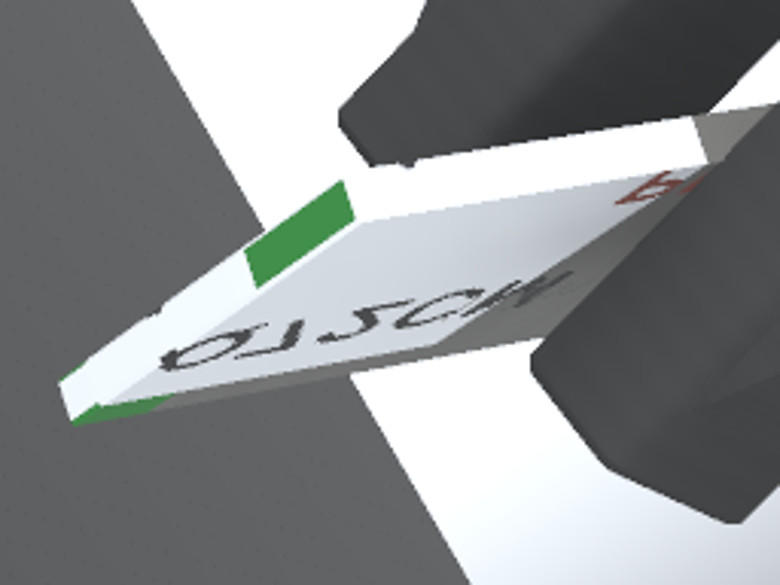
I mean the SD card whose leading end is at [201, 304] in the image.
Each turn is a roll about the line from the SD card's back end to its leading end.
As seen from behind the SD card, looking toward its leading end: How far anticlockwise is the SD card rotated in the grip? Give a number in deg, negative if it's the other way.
27
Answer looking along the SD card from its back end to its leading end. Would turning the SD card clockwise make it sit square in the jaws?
yes
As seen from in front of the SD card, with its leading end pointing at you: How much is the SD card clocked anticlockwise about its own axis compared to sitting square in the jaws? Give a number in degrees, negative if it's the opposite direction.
-27
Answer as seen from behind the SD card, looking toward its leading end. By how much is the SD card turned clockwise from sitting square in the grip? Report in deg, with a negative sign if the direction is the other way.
-27
